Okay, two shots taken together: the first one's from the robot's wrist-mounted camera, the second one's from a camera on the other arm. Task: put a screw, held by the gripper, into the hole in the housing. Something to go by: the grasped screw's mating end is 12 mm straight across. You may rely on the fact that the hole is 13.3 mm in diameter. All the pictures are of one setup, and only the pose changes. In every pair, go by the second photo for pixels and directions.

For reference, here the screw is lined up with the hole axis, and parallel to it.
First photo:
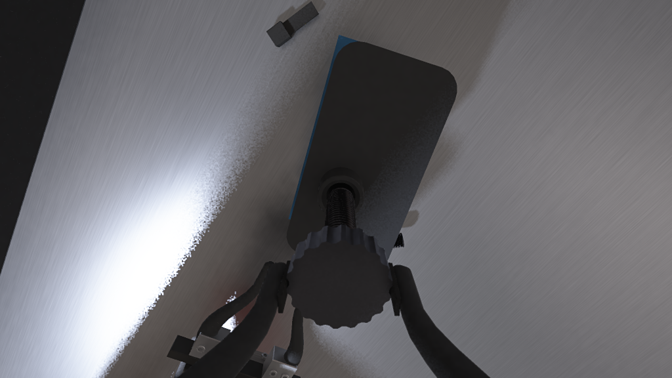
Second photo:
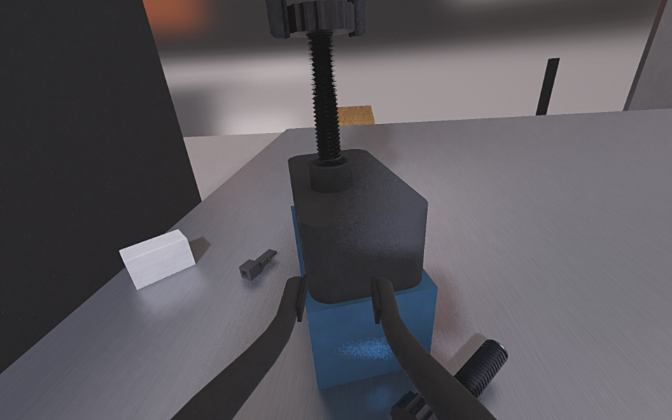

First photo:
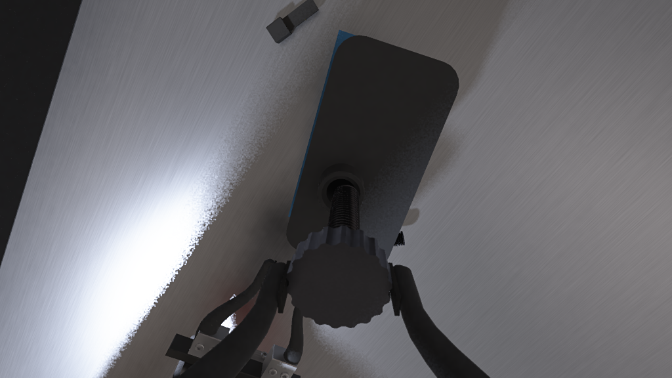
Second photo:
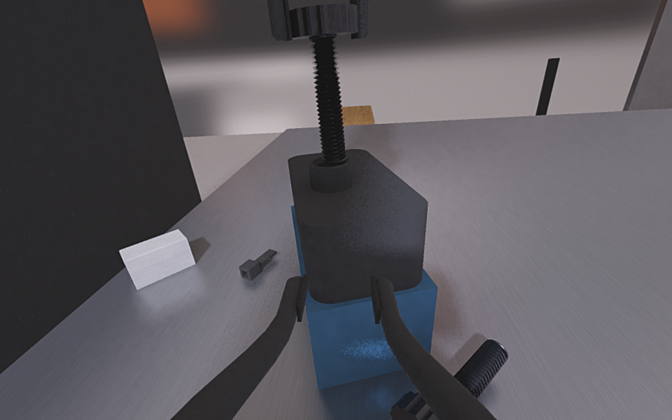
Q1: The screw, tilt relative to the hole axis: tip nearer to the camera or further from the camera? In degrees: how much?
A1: Further, 2.5°
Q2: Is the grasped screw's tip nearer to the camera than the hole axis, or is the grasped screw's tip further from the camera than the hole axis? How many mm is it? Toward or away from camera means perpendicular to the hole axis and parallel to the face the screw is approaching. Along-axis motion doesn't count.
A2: Further, 0.3 mm
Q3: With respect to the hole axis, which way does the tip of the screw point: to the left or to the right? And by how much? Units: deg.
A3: Right, 1.4°
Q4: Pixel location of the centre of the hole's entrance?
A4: (329, 161)
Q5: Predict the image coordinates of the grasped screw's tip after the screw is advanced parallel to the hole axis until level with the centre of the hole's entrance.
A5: (334, 160)
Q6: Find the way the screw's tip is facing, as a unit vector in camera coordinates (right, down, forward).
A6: [0.09, 0.87, 0.48]

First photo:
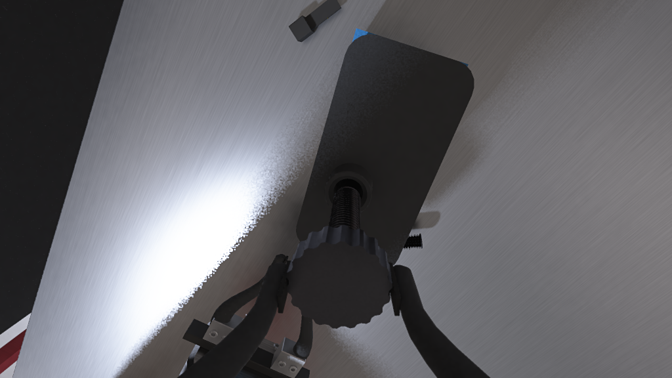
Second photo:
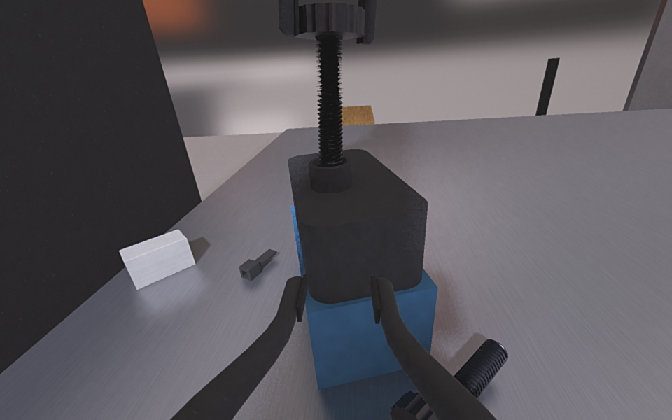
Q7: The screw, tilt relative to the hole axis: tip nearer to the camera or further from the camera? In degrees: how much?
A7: Nearer, 1.4°
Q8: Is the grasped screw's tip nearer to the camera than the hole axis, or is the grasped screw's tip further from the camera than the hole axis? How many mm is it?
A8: Nearer, 1.6 mm
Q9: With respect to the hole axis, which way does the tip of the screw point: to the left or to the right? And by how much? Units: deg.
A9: Left, 3.4°
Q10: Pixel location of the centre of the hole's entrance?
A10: (329, 161)
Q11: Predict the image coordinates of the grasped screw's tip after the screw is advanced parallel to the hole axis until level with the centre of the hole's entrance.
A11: (331, 162)
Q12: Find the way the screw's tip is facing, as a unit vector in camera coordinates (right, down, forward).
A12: [0.01, 0.91, 0.42]
